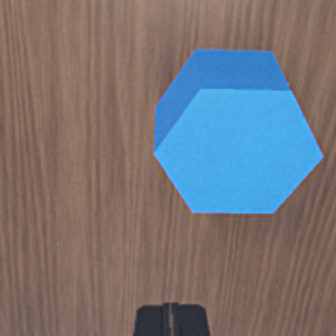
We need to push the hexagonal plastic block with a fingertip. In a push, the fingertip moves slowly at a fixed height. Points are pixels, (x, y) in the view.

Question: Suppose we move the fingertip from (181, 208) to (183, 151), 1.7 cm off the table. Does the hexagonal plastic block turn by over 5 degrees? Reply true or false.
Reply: true
